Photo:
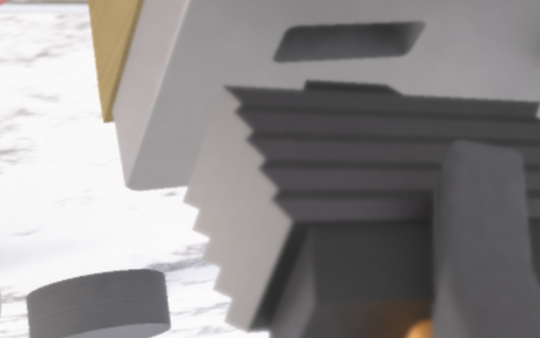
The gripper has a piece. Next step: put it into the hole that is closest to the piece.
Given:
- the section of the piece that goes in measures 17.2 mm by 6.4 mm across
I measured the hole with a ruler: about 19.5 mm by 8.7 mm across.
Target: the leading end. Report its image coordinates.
(342, 95)
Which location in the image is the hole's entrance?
(350, 41)
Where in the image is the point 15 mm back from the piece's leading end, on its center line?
(384, 174)
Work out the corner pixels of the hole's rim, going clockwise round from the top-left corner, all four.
(287, 25), (429, 20), (407, 56), (270, 63)
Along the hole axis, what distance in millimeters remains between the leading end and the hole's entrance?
7 mm
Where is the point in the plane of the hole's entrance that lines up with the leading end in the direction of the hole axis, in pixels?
(328, 46)
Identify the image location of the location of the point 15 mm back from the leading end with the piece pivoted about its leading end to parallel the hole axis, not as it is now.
(371, 202)
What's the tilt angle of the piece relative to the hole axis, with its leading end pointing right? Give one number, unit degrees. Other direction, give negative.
-9
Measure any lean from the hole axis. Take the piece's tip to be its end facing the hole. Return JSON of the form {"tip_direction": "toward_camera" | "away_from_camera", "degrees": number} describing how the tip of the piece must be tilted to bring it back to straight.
{"tip_direction": "toward_camera", "degrees": 19}
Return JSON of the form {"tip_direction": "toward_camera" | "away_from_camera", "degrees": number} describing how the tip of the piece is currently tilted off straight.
{"tip_direction": "away_from_camera", "degrees": 19}
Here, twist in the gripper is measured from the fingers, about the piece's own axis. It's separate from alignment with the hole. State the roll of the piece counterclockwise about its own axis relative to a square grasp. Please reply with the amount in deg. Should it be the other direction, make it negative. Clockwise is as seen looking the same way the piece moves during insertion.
-8
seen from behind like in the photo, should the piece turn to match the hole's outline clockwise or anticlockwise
anticlockwise
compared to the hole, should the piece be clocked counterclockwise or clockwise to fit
counterclockwise
